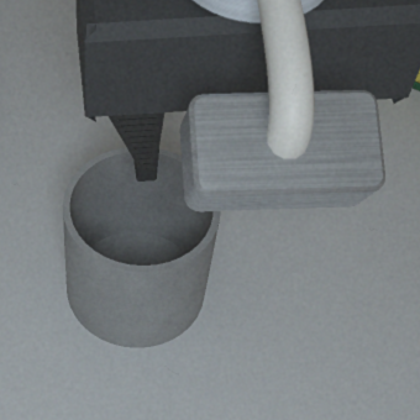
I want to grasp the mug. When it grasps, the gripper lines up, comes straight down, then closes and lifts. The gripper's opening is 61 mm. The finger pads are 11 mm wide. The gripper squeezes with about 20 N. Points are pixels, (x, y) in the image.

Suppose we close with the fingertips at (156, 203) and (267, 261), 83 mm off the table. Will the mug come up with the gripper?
No.
